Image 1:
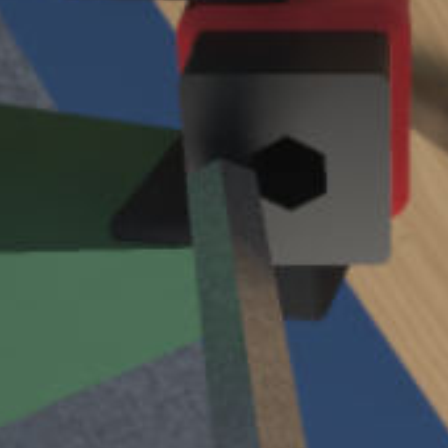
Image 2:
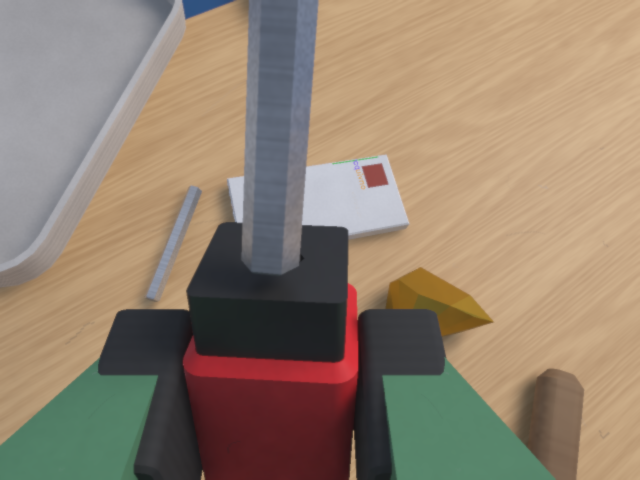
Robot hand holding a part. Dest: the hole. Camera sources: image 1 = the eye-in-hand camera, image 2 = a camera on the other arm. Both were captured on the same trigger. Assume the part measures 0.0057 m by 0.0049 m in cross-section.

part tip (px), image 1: (222, 189)
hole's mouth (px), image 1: (288, 174)
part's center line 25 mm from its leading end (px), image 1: (255, 425)
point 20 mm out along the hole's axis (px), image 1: (263, 333)
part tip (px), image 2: (270, 266)
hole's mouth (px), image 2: (275, 257)
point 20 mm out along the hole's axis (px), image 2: (267, 66)
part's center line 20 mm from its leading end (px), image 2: (281, 48)
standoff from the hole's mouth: 2.0 mm
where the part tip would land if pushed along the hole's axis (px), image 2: (270, 282)
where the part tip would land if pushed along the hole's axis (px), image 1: (225, 176)
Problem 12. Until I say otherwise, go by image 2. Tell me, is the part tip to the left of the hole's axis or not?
yes
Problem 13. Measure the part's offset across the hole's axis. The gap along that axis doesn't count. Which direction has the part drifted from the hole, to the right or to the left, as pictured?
It has drifted to the left.
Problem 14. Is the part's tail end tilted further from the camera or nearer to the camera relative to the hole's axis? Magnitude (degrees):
further, 10°
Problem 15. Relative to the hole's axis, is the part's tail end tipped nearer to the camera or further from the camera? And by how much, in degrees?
further, 10°
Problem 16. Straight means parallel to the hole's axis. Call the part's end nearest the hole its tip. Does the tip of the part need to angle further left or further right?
Further right
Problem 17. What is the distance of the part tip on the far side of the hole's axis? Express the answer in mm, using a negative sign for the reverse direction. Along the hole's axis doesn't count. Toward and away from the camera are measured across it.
-4.7
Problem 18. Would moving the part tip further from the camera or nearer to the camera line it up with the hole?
further
